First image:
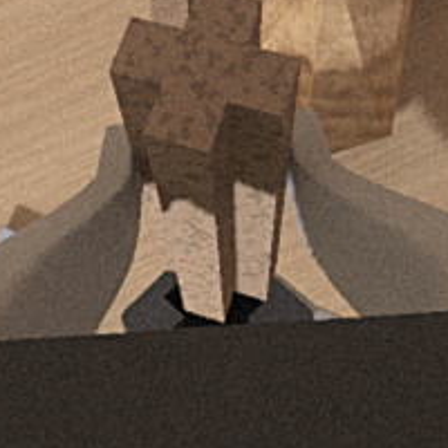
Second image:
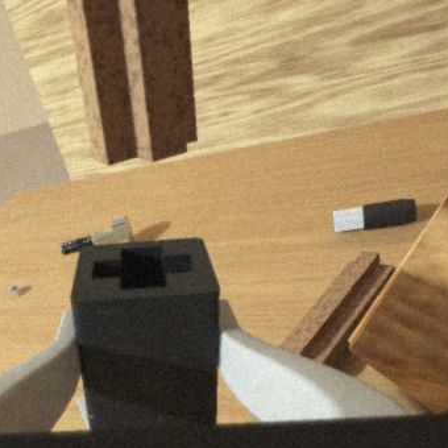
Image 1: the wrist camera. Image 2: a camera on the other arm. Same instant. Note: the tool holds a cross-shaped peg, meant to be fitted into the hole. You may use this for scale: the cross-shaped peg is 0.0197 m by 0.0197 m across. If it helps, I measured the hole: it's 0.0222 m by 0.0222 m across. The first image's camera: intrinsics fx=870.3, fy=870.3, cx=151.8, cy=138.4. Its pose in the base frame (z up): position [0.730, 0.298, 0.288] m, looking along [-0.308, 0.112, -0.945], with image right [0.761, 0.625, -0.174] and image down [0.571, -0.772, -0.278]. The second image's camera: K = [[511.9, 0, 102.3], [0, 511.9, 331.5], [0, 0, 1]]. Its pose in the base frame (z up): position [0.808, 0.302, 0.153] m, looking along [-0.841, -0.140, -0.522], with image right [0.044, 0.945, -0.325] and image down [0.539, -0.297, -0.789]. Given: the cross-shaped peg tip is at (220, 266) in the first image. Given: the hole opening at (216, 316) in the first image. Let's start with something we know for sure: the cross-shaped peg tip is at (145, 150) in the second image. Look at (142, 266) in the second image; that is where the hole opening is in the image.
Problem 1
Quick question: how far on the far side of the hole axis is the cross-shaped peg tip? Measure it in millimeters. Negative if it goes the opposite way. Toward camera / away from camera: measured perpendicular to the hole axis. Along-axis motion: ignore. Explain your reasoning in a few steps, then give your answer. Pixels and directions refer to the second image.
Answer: The second image: tip at (145, 150), hole at (142, 266)
The first image: tip at (220, 266), hole at (216, 316)
Let g be the gap along the axis, d the offset away from the second image's camera, and s the offset to the right in the second image
s ≈ 2.0 mm
In the second image it looks 22.7 mm out along the axis: 0.91 g + 0.4 d = 22.7
In the first image it looks 0.2 mm across the axis (right is positive): -0.76 d + 0.65 s = 0.2
Solving: g = 24.3 mm, d = 1.4 mm
=> 1.4

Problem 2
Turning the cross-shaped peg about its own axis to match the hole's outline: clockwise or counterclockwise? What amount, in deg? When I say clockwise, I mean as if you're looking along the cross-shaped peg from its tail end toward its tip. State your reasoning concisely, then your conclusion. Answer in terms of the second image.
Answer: Across its tip, its midline runs from (100, 162) to (187, 139)
Matched to the hole, that would run from (96, 158) to (195, 142)
So it's rolled about 26° counterclockwise
=> 26° clockwise

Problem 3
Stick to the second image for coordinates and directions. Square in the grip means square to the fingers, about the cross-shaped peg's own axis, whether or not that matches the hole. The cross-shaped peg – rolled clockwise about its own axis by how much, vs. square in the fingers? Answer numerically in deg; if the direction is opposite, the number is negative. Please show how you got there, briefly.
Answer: Across its tip, its midline runs from (100, 162) to (187, 139)
Square in the fingers, that would run from (111, 164) to (175, 138)
So it's rolled about 22° clockwise
=> 22

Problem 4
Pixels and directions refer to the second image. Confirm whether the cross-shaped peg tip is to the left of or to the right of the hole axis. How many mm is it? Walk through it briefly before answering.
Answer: Tip at (145, 150), hole at (142, 266)
Gap along the axis ≈ 24.2 mm
Pushed straight in, it lands at (151, 262)
Its miss has a component of 9.0 px right
Scale that way ≈ 4.51 px/mm
Offset = 9.0 / 4.51 = 2.0 mm
=> 2.0 mm right
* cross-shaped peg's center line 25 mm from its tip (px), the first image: (217, 221)
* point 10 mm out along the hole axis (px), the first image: (217, 301)
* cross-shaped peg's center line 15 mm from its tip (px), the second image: (135, 67)
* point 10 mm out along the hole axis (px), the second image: (139, 222)
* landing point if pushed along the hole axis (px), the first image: (218, 305)
